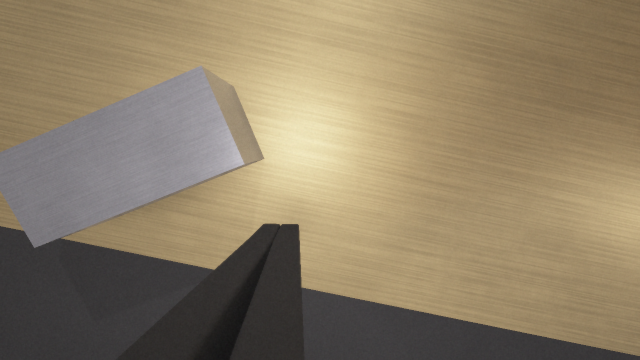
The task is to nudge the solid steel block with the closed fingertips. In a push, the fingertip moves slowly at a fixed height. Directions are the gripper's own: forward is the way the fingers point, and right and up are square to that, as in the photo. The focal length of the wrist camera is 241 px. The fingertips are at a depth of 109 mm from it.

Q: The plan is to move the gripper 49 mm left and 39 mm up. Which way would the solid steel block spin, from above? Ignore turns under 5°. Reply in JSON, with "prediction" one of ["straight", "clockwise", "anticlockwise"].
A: {"prediction": "anticlockwise"}

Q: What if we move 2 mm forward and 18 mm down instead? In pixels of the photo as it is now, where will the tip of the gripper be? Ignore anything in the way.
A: [282, 281]
